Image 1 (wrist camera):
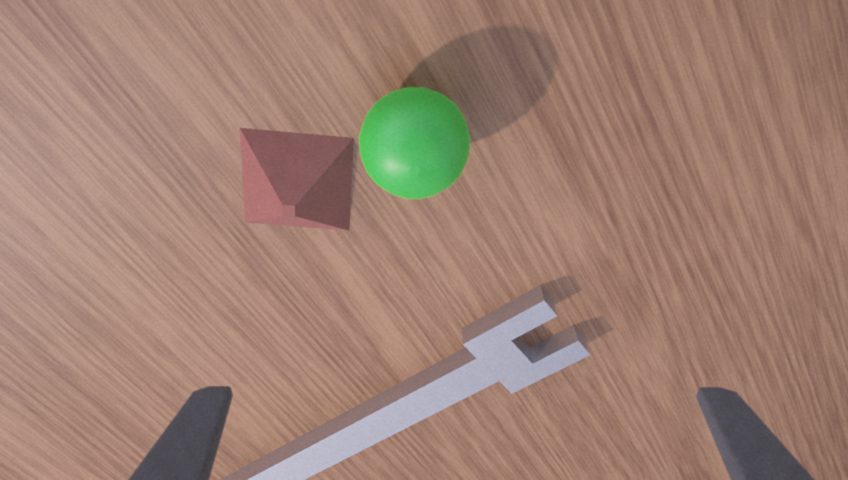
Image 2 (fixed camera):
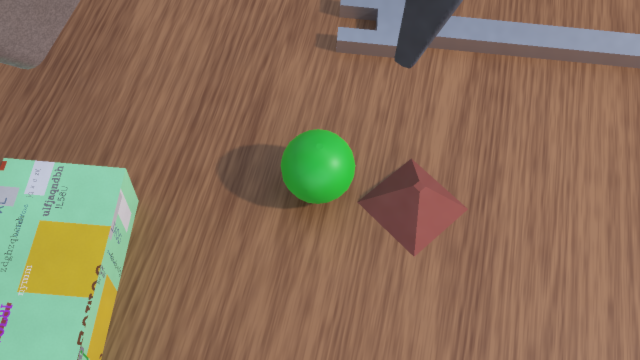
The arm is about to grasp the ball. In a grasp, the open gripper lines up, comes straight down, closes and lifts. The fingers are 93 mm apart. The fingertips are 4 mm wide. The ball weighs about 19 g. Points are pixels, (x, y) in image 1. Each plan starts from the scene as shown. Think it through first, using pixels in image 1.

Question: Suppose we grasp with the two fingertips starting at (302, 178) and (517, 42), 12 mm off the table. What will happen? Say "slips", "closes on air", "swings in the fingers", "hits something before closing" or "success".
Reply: Way in: a finger hits the pyramid at (288, 200).
Answer: hits something before closing

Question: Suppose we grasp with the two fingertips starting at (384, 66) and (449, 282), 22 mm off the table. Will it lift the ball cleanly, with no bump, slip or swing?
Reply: Way in: clear.
The fingers overlap it by 18 mm from their tips.
Width at the pads: 38 mm
Once gripped, the pads press on it about 15° from head-on.
Weight: about 19 g
Center of mass: (414, 143), 2 mm horizontally from the middle of where it's gripped
The pads can hold that.
Answer: Yes
